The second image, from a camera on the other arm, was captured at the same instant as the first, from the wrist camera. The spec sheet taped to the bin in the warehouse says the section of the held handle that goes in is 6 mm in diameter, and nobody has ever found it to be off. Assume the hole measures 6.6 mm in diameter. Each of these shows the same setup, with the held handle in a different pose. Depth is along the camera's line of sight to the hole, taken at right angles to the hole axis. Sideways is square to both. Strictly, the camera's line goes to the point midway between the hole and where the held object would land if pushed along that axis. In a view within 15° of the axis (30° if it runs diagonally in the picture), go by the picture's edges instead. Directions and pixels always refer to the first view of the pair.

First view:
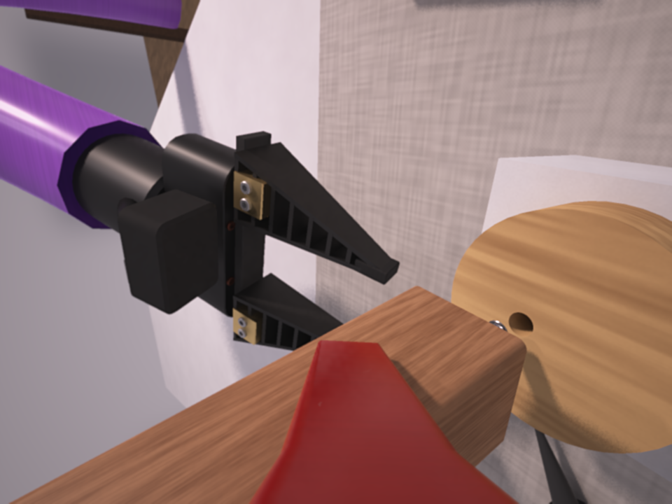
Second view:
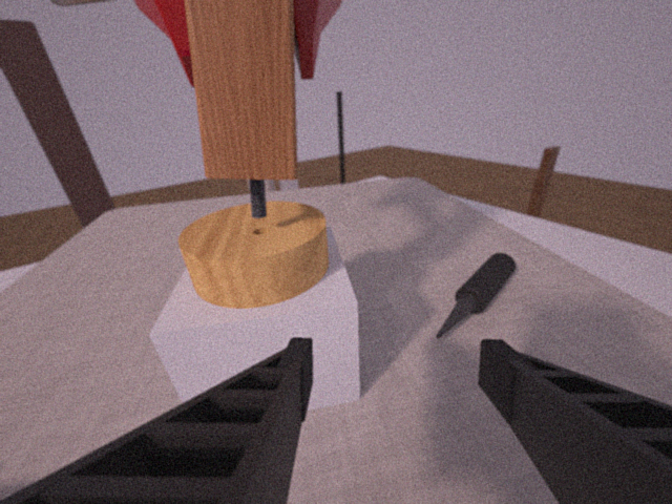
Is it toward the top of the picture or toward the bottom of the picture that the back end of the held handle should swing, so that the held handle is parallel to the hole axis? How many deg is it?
up, 4 degrees
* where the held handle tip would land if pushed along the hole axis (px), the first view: (512, 322)
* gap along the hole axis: 7.3 mm

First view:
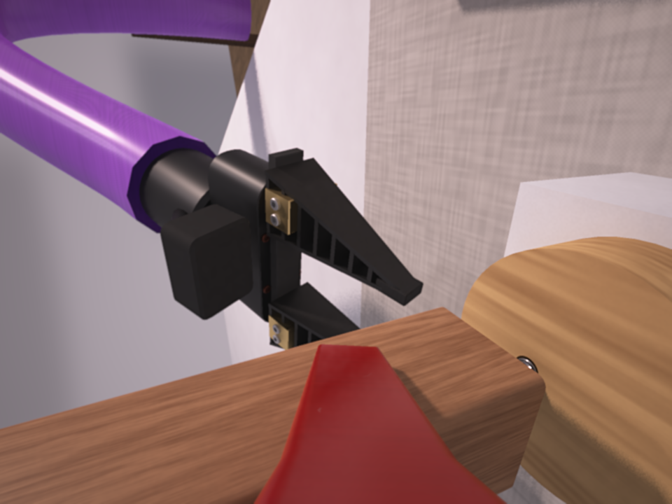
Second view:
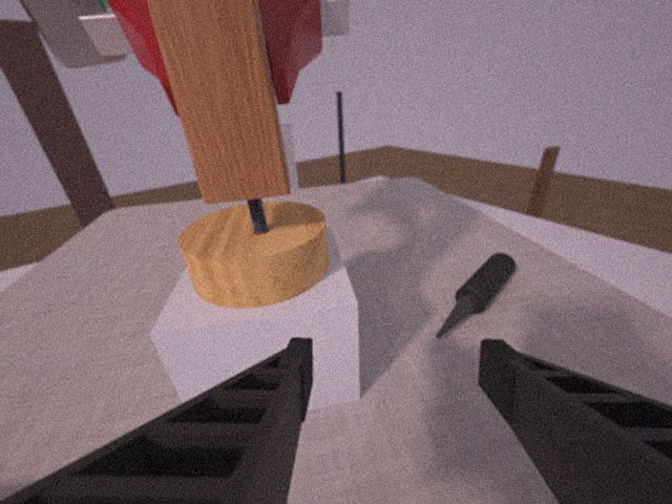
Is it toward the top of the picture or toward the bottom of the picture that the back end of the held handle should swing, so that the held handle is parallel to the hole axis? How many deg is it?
down, 1 degree
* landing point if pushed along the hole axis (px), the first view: (526, 369)
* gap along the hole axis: 0.2 mm

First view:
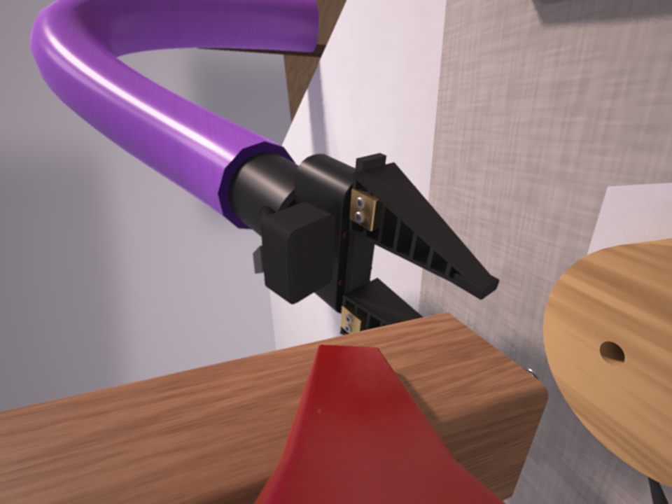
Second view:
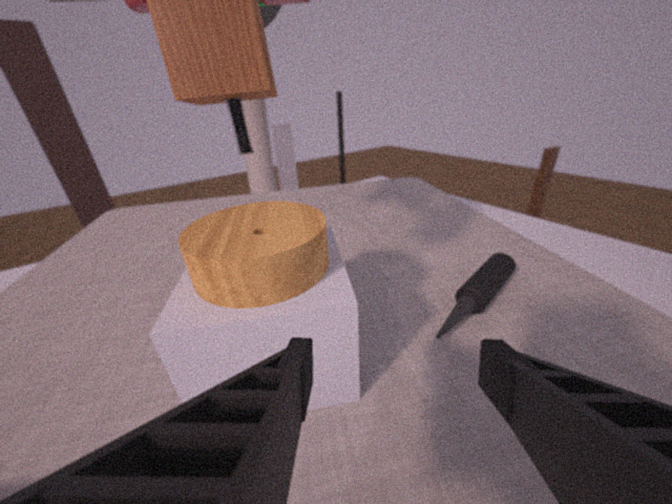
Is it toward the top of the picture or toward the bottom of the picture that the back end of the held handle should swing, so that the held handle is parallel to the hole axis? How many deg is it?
up, 2 degrees
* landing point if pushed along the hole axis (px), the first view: (617, 356)
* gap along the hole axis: 30.1 mm

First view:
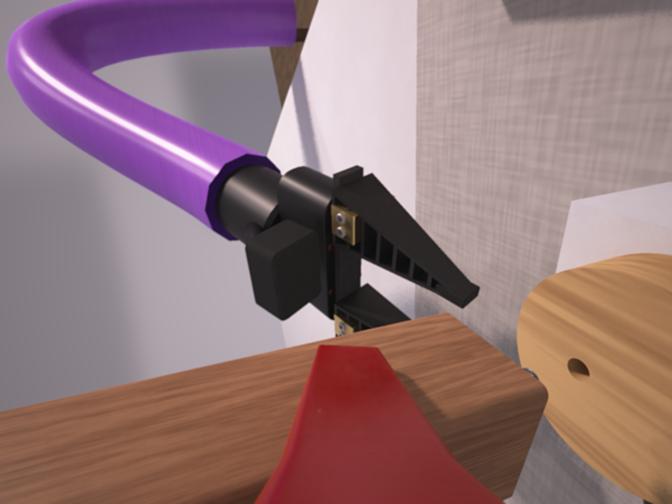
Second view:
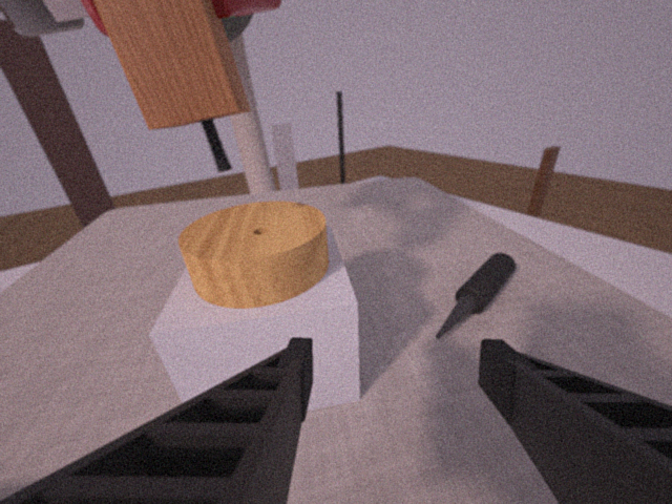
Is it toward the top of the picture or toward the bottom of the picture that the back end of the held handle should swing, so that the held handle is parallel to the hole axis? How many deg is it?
down, 2 degrees
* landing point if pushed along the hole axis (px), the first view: (601, 353)
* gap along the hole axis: 24.1 mm

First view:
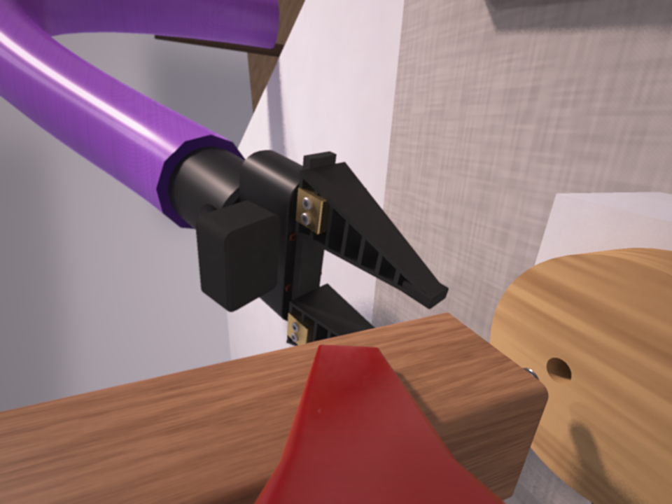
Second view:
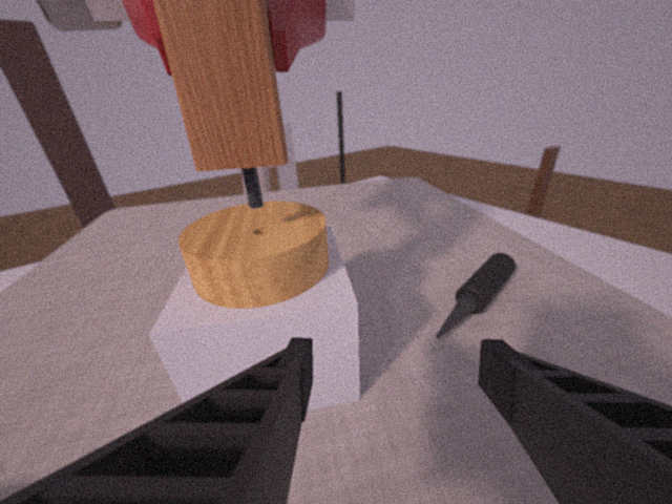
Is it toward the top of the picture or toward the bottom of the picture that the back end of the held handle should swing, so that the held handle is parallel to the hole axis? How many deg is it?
0 degrees
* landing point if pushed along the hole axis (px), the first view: (558, 370)
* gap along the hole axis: 10.6 mm

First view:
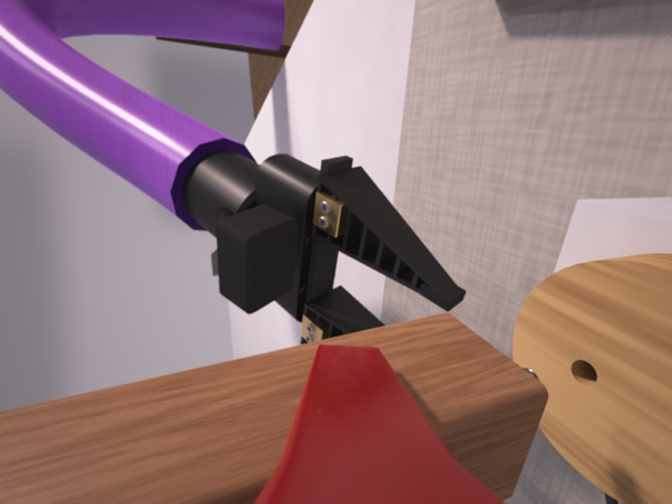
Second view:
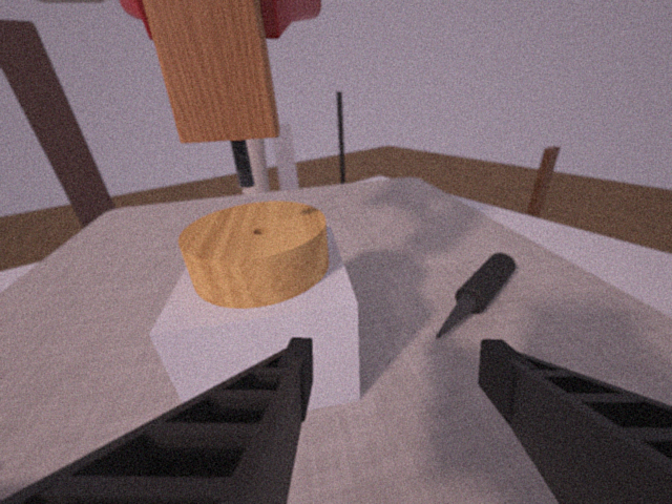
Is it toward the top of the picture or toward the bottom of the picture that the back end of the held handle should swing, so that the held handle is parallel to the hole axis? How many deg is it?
0 degrees
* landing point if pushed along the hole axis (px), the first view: (580, 364)
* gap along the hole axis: 19.2 mm
